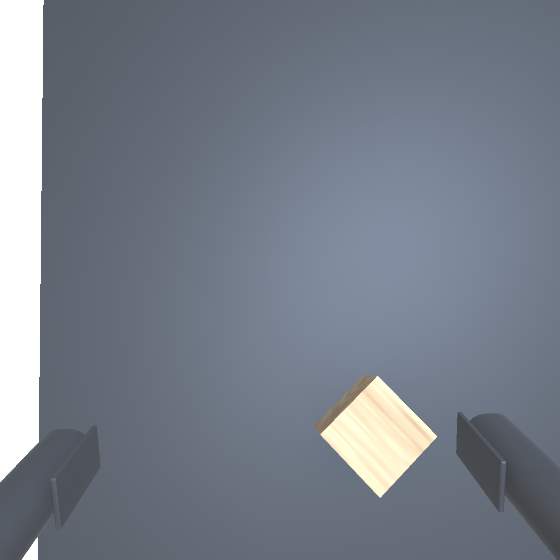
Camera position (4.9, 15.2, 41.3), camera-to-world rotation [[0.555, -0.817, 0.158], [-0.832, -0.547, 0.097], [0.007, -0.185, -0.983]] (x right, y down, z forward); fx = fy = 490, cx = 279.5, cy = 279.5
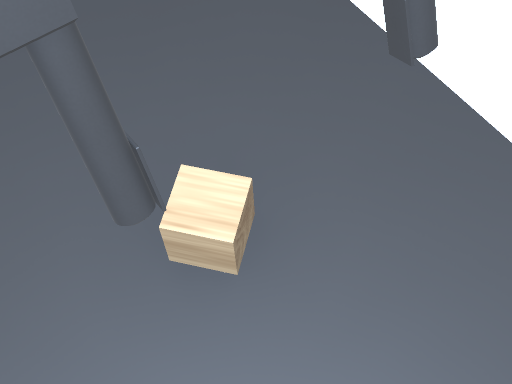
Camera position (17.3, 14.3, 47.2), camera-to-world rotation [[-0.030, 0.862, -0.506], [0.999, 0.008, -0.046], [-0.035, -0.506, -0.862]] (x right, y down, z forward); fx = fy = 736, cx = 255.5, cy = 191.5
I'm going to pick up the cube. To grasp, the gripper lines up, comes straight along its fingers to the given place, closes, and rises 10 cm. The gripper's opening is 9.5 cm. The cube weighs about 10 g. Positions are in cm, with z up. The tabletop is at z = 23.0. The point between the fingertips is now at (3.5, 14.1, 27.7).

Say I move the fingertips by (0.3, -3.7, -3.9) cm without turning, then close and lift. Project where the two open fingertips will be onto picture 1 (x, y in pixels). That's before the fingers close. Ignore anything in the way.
(232, 484) and (512, 473)

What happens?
It slips out as the fingers close.

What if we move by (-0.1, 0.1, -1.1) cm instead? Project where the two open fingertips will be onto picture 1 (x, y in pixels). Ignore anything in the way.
(107, 440) and (436, 428)

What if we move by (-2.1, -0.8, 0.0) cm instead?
(74, 534) and (443, 520)
